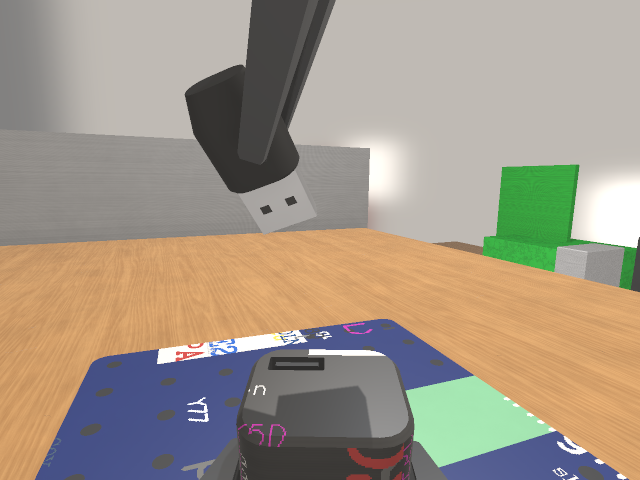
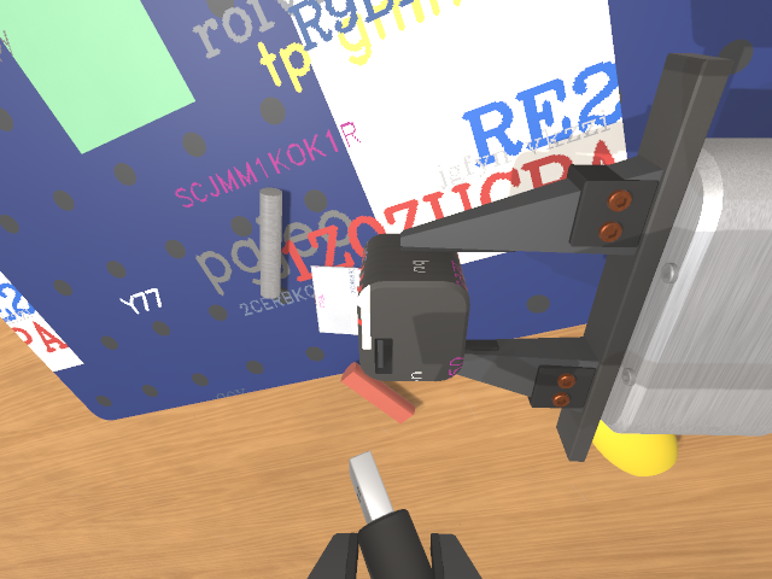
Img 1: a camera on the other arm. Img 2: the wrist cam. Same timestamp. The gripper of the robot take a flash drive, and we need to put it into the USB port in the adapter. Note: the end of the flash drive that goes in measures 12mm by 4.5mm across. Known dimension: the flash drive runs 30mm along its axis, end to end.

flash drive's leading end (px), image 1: x=290, y=220
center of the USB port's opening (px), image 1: x=296, y=363
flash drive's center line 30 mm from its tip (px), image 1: x=214, y=80
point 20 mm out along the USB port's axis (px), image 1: x=295, y=279
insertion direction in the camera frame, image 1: [0.00, 0.96, 0.29]
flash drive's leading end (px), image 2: x=359, y=462
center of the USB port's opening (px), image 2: x=383, y=356
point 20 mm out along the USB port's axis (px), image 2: x=382, y=415
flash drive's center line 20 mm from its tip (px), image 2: x=398, y=568
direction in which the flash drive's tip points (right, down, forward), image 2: [-0.39, -0.75, 0.54]
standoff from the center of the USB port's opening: 31.6 mm
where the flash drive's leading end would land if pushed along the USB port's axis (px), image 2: x=366, y=359
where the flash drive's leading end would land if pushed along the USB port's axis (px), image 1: x=293, y=351

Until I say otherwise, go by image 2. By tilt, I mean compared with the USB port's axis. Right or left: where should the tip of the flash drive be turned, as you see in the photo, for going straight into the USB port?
right

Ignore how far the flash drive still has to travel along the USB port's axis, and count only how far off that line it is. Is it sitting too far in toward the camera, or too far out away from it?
Too far out away from it

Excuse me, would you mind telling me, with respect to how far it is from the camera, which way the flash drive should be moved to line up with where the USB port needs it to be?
Nearer the camera

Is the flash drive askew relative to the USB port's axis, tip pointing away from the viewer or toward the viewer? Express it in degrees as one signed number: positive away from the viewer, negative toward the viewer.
-21

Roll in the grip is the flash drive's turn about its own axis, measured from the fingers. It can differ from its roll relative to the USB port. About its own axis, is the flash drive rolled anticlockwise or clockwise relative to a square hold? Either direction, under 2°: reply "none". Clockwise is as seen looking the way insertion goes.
clockwise

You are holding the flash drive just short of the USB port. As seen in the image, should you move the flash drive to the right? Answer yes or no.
Yes

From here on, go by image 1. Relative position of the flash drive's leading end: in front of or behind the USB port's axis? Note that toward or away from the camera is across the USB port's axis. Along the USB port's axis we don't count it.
behind

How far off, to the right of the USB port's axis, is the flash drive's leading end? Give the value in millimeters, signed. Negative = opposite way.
-0.8

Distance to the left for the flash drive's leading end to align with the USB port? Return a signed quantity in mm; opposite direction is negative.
-0.8
